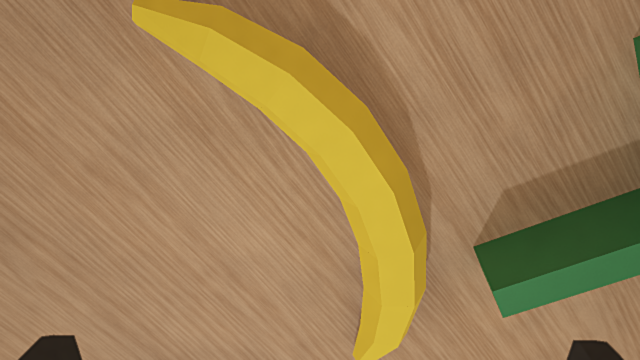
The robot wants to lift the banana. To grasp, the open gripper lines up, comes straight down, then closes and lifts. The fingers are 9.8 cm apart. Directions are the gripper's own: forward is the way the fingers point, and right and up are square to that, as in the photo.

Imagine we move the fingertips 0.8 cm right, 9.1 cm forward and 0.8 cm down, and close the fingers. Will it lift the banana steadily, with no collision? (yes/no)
no

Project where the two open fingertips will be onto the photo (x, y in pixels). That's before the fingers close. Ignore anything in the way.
[213, 173] and [479, 175]
